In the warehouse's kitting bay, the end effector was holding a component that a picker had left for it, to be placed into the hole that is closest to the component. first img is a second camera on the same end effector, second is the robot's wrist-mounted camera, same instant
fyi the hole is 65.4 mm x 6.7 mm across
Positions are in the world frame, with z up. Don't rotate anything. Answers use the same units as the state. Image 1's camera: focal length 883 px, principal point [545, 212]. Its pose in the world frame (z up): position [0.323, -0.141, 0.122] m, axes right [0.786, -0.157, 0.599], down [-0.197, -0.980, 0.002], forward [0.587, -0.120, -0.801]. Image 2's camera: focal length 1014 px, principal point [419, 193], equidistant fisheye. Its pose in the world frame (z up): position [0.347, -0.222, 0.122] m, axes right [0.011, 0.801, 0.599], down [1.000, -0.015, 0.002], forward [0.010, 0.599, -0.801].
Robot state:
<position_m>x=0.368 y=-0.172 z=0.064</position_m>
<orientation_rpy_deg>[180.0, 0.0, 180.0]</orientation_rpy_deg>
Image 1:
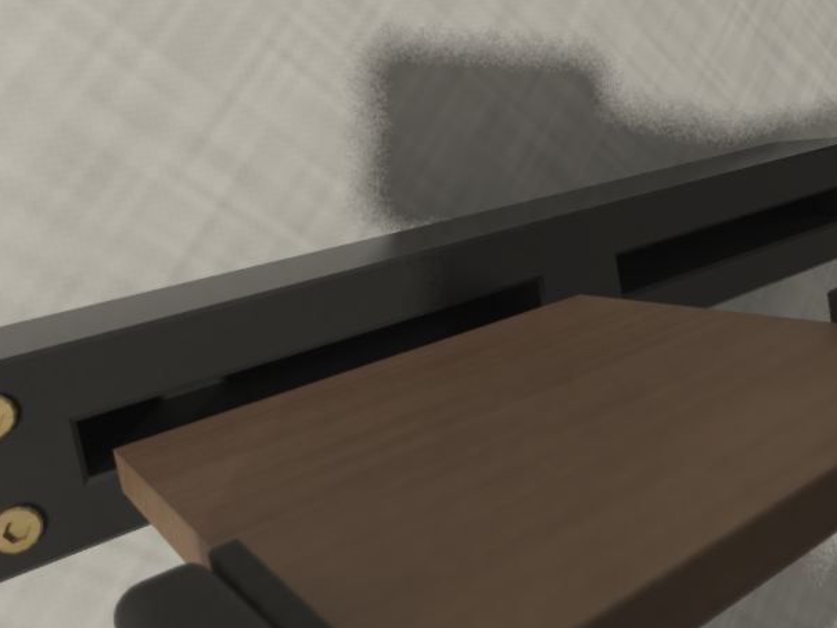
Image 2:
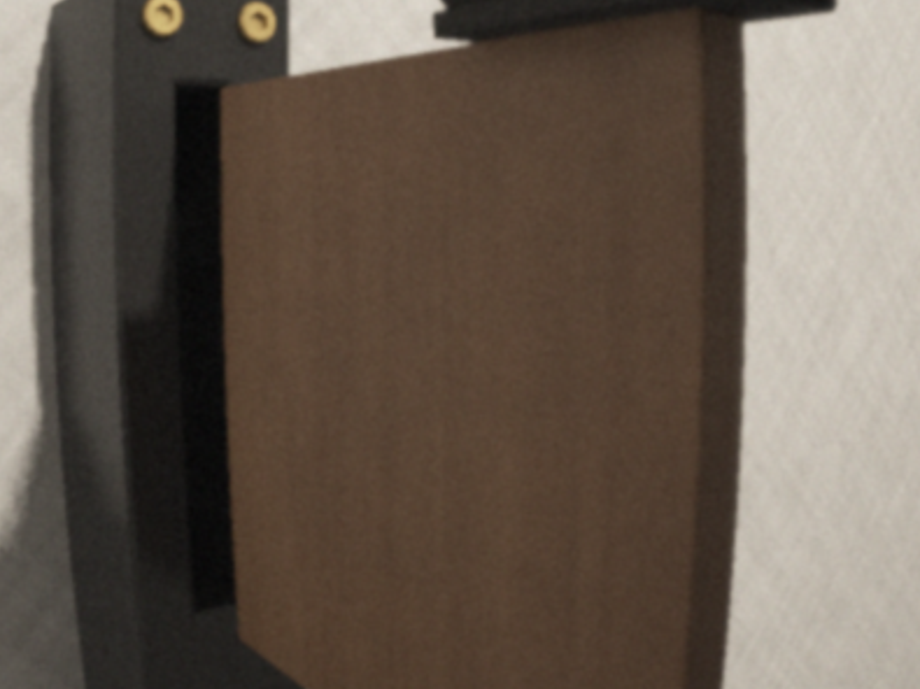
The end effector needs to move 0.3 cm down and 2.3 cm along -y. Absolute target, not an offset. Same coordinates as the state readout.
x=0.368 y=-0.195 z=0.061
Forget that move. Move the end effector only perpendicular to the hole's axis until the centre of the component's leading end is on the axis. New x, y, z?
x=0.368 y=-0.172 z=0.064
